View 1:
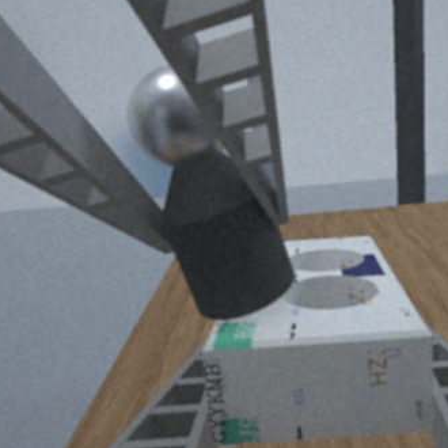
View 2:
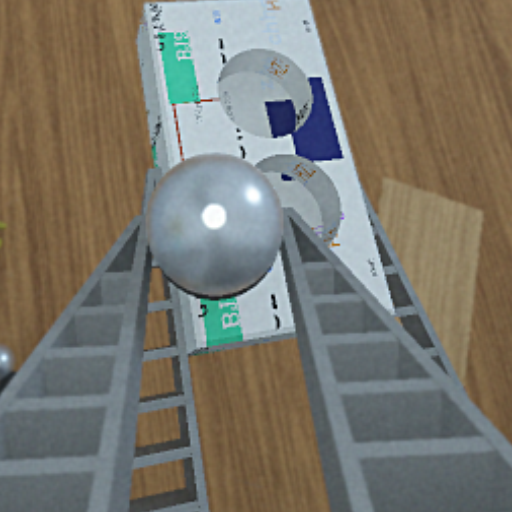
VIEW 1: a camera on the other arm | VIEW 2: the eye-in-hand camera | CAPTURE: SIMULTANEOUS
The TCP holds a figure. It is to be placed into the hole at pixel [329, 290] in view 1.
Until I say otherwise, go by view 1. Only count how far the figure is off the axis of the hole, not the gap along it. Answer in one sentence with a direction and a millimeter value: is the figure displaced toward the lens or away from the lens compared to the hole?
It is displaced 3.9 mm toward the lens.

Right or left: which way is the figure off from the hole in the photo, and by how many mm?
Left, 16.3 mm

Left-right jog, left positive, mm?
-16.3 mm

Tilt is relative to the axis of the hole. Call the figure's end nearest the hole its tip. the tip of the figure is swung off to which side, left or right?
right

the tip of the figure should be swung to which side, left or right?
left

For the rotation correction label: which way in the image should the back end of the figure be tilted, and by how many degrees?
Right, 13.5°

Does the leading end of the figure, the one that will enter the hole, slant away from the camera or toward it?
away

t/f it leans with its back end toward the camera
true

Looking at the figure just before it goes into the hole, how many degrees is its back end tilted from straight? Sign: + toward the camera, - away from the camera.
+7.7°
